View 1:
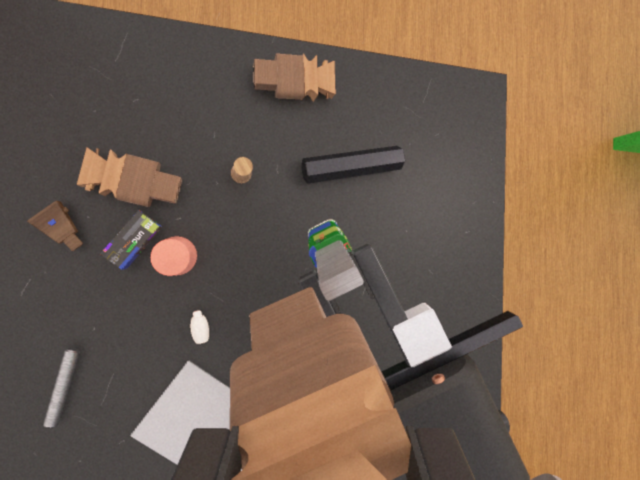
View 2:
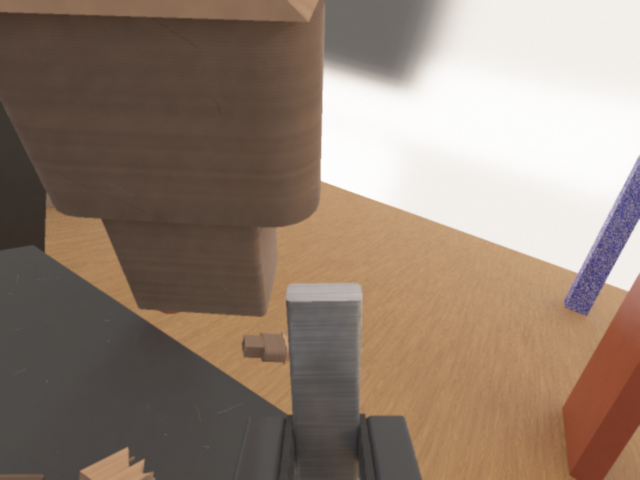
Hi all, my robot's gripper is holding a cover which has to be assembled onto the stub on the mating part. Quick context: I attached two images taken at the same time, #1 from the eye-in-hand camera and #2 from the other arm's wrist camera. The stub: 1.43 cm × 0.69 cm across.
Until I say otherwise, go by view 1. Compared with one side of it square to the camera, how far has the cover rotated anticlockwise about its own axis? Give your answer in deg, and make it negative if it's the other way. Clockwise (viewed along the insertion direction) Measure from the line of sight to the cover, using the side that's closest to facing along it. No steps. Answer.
+12
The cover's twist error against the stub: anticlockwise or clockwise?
The twist error is clockwise.
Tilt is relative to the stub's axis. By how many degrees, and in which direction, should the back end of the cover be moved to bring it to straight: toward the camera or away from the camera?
15°, toward the camera
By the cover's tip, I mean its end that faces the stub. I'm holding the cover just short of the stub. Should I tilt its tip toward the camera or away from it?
Away from the camera.
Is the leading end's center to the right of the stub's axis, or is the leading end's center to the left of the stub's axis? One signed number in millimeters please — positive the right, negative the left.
-18.5
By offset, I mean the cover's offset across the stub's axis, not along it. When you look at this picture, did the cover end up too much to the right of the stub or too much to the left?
left
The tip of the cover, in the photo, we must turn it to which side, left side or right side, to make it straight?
right
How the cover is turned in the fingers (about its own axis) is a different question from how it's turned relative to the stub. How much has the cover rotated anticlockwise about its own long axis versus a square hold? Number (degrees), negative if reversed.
+21
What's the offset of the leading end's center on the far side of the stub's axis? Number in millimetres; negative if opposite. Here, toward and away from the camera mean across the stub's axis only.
+9.0
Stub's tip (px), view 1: [341, 283]
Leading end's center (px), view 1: [289, 316]
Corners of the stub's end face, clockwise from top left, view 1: [318, 284], [356, 265], [364, 283], [327, 301]
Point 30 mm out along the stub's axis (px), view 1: [351, 313]
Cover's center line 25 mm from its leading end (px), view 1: [300, 368]
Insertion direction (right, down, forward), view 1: [-0.04, -0.15, 0.99]
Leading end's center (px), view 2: [212, 282]
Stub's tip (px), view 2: [324, 291]
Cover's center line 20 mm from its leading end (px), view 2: [192, 190]
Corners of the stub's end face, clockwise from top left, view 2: [288, 283], [359, 282], [363, 300], [285, 301]
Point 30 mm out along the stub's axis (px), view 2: [321, 128]
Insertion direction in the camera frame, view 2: [0.02, 0.93, 0.37]
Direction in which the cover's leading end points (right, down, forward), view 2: [-0.02, 0.77, 0.63]
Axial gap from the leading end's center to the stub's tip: 3.0 mm
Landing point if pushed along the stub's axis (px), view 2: [214, 296]
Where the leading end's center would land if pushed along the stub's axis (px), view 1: [289, 313]
